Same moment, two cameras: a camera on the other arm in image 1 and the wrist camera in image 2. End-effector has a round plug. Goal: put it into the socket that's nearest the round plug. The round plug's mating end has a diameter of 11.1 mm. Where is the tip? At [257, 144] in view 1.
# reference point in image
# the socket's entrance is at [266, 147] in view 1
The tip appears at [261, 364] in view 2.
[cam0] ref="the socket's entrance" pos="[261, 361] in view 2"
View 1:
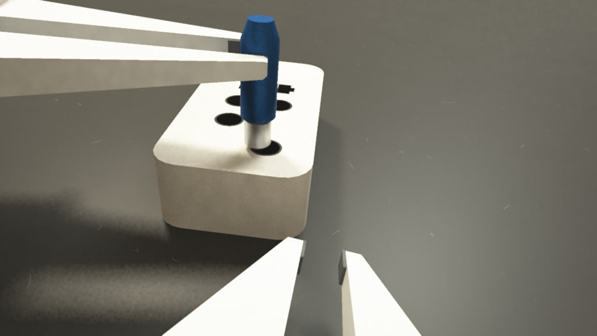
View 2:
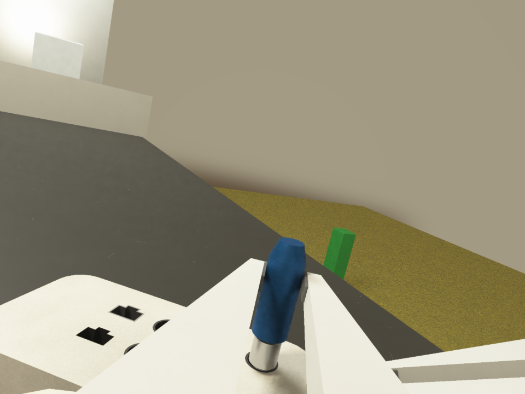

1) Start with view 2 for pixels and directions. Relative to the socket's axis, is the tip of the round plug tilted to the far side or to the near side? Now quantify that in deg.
0°
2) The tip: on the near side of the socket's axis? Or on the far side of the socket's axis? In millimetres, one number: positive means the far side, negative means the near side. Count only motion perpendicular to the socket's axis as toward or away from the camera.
-3.7
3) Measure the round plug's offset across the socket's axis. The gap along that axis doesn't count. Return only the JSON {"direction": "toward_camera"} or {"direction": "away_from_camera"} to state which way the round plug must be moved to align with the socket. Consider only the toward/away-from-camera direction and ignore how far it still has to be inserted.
{"direction": "away_from_camera"}
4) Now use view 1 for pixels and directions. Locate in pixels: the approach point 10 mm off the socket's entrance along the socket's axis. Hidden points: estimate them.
[266, 126]
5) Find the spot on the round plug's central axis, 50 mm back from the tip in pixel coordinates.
[260, 22]
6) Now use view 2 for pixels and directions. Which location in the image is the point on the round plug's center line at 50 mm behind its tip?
[291, 245]
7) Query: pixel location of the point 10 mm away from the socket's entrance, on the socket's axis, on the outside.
[267, 339]
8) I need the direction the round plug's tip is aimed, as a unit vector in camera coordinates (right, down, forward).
[-0.22, 0.96, 0.18]
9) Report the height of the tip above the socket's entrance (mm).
1.0 mm
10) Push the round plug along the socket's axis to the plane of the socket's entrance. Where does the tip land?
[261, 366]
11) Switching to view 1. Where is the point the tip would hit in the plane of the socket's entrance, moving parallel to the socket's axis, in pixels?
[257, 147]
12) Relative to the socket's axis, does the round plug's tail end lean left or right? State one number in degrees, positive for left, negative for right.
0
